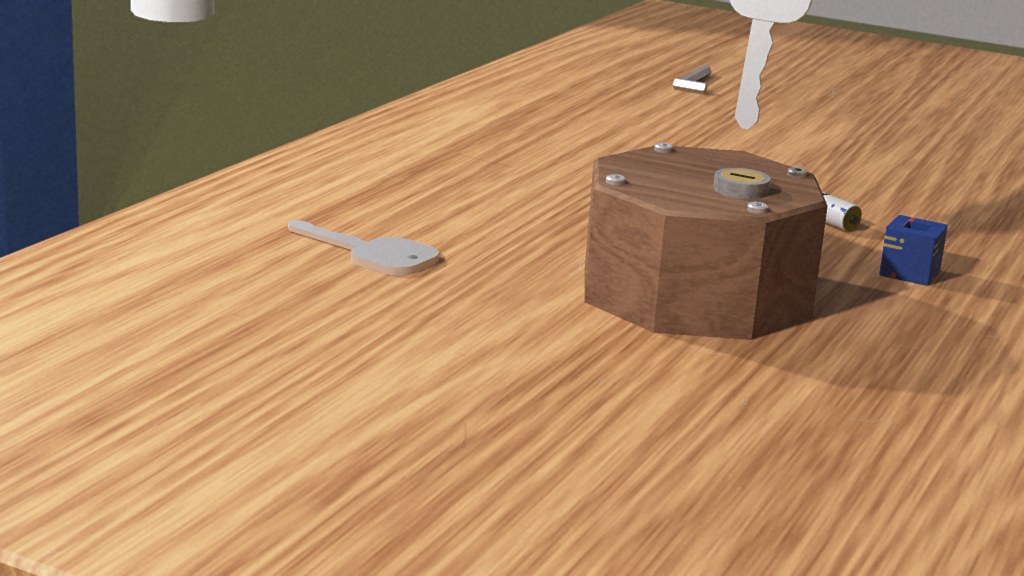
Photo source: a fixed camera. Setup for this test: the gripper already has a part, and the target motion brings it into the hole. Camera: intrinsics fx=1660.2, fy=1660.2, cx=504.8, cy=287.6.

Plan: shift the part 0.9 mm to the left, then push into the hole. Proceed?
Not yet. That move goes the wrong way. Swing the part's top 3.8° to the left and 10.7° toward the viewer, pivoting on its tip. Roll it 3.9° clockwise, as seen from its top. Shift the part 0.9 mm to the right. Then guide it straight in.
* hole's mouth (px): (742, 176)
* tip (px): (745, 128)
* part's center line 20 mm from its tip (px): (757, 64)
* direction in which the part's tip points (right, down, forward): [-0.16, 0.97, 0.19]
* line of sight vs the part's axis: 85.7°
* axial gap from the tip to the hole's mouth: 15.4 mm
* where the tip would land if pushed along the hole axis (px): (739, 175)
